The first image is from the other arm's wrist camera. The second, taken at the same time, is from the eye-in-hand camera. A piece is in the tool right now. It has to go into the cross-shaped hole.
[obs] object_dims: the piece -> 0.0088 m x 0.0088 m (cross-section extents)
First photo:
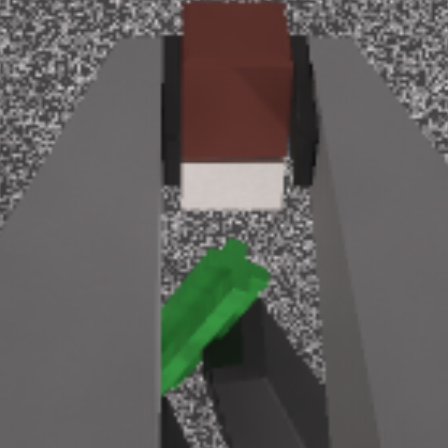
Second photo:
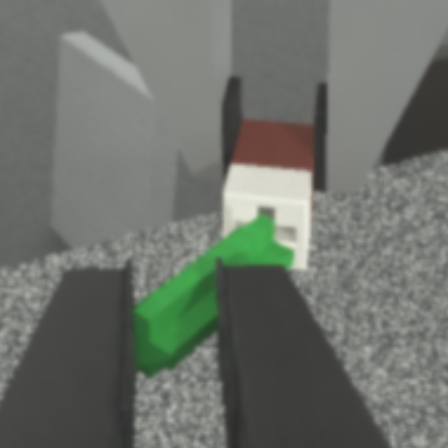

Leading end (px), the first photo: (240, 265)
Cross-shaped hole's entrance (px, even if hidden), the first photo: (229, 176)
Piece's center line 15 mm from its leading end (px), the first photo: (185, 330)
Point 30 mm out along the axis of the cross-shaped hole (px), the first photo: (223, 322)
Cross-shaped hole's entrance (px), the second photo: (264, 233)
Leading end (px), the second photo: (267, 244)
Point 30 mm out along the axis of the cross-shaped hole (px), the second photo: (237, 380)
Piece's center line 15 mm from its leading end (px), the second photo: (199, 299)
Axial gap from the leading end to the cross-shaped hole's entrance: 10.5 mm
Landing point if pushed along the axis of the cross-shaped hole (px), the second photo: (274, 201)
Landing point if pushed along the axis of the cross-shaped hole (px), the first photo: (242, 209)
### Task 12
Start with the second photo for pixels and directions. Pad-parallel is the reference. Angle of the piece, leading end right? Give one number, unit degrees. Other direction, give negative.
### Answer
41
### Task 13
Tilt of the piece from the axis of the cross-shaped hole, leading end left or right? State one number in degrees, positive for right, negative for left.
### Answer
28
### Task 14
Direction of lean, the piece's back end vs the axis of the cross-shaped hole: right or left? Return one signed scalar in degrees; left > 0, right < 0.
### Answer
28
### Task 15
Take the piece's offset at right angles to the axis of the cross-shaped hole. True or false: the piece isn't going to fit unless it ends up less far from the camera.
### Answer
False
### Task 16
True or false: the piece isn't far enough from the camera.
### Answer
True
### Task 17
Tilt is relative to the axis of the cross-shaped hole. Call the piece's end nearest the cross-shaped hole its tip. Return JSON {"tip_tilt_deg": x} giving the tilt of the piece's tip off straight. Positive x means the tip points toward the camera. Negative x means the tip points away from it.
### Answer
{"tip_tilt_deg": 3}
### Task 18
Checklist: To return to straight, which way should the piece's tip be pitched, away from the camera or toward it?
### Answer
The tip should be pitched 3° away from the camera.
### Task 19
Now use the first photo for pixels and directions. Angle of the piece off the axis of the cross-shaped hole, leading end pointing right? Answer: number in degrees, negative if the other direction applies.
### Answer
28
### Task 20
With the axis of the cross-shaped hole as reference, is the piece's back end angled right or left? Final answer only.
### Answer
Left
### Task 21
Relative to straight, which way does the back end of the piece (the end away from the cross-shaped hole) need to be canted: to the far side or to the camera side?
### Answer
Far side
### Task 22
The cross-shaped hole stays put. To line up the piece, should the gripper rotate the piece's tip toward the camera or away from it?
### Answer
Rotate the tip 4° toward the camera.
